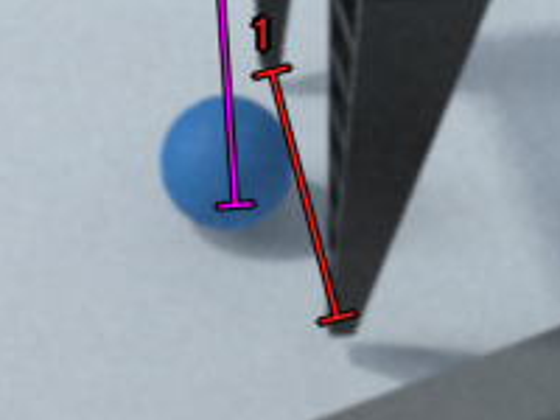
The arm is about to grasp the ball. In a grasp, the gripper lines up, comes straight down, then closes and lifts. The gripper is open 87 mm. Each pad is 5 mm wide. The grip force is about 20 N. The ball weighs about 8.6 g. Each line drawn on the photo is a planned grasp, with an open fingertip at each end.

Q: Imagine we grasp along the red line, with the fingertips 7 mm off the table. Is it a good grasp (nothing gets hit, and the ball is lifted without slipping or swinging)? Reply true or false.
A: false
